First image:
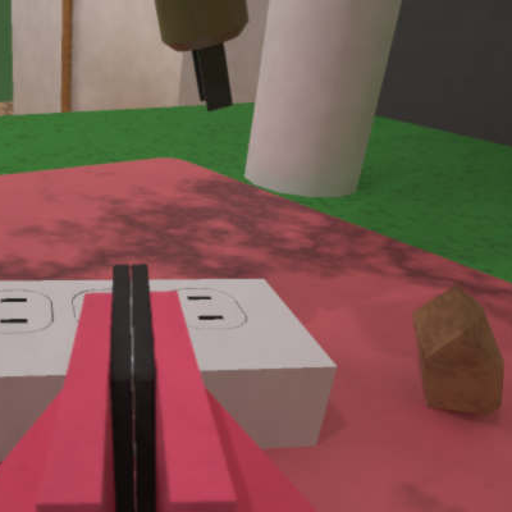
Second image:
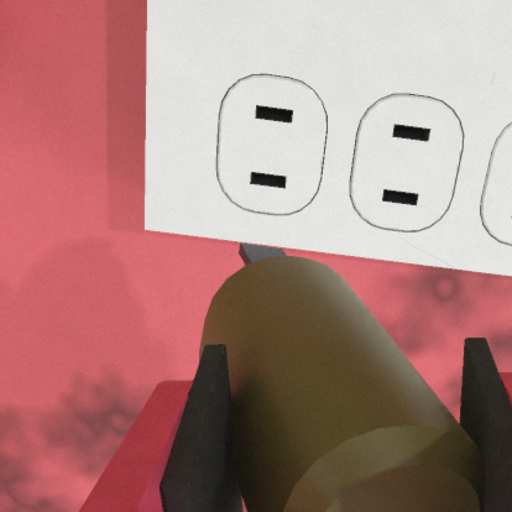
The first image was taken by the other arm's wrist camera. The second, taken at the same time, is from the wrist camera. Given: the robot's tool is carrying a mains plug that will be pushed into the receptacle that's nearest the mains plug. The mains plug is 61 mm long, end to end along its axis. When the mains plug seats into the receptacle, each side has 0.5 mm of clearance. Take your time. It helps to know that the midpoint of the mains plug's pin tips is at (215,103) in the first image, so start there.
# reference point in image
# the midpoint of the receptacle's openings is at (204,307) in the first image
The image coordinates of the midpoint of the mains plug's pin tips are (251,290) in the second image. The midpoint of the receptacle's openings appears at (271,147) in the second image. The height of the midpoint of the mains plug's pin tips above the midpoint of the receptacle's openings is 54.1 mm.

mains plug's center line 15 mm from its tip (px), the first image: (206,41)
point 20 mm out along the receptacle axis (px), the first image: (213,241)
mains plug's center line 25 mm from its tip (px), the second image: (293,368)
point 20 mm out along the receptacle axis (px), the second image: (263,172)
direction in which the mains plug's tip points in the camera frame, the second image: [-0.28, -0.54, 0.79]
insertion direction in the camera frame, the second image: [0.01, -0.52, 0.85]
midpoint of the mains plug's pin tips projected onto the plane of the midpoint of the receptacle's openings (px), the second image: (274,194)
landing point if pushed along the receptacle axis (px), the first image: (192,294)

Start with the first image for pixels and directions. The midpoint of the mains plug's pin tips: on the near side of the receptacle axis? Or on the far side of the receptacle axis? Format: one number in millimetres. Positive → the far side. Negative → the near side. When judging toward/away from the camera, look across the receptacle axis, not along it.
8.2

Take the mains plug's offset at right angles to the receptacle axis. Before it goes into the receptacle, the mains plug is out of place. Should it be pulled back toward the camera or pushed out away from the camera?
Pulled back

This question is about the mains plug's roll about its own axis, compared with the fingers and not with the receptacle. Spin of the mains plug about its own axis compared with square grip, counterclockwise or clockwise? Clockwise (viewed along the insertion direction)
clockwise

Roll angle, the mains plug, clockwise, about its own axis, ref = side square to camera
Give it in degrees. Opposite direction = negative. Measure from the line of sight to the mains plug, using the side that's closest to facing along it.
-7

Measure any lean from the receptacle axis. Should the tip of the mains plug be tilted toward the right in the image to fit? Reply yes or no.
no

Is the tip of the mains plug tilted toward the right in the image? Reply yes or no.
yes

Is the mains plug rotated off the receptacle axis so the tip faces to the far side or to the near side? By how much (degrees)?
5° to the far side

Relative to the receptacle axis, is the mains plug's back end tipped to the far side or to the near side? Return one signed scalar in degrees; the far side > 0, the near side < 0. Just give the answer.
-5

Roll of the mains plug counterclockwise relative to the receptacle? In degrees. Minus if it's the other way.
-7

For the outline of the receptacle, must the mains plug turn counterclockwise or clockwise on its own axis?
counterclockwise

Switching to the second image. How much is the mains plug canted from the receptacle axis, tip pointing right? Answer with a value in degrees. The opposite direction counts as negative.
-17
